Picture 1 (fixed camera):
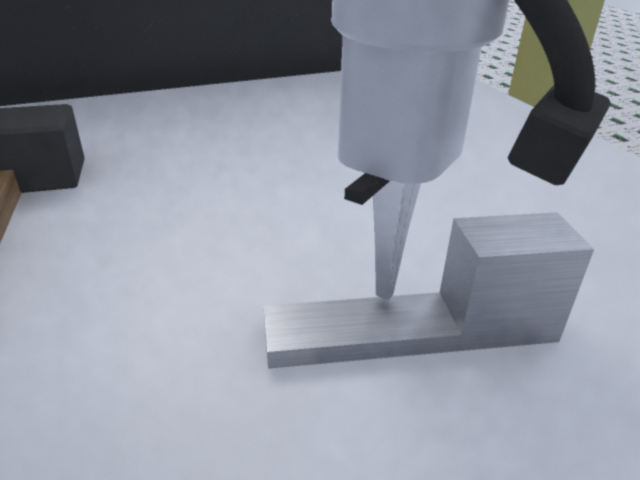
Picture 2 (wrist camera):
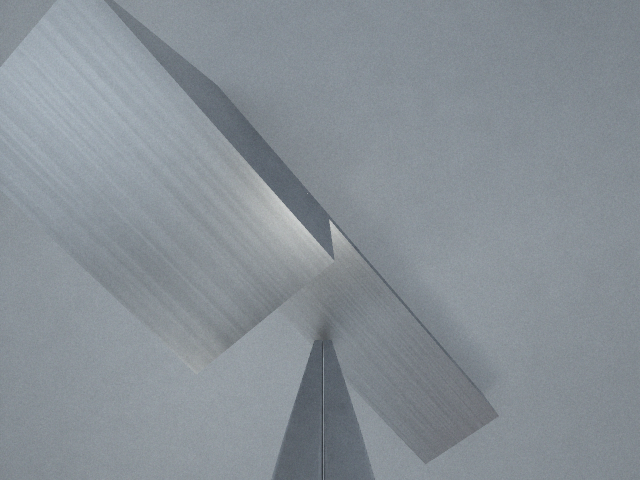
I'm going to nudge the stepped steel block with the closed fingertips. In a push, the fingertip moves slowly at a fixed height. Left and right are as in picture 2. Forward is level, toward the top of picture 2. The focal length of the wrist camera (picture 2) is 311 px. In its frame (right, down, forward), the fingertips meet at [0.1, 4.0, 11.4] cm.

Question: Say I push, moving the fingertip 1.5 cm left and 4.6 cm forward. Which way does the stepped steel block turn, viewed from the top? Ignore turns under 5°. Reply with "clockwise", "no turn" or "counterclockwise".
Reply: no turn

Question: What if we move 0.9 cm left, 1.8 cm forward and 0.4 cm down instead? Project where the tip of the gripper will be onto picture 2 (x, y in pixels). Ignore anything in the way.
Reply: [299, 299]

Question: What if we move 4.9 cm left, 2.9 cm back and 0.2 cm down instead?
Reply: [198, 412]

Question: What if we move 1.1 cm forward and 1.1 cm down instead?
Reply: [323, 306]

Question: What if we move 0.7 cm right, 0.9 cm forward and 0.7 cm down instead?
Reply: [342, 316]
